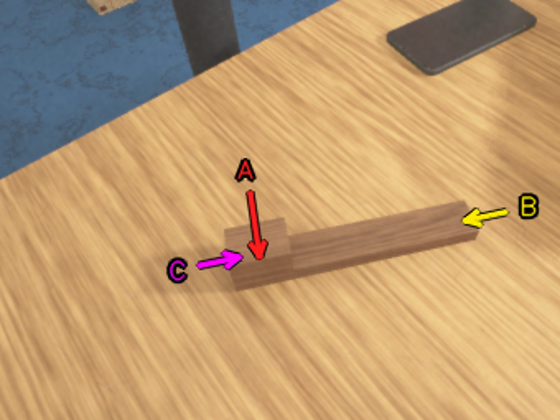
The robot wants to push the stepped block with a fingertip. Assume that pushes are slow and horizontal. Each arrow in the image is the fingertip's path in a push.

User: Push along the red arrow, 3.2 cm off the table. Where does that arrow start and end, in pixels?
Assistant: From (250, 192) to (259, 256)

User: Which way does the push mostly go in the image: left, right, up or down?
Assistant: down

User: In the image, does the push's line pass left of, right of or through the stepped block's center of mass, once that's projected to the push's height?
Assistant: Left of it

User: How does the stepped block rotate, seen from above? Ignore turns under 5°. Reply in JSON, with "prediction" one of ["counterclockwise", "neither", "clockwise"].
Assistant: {"prediction": "counterclockwise"}
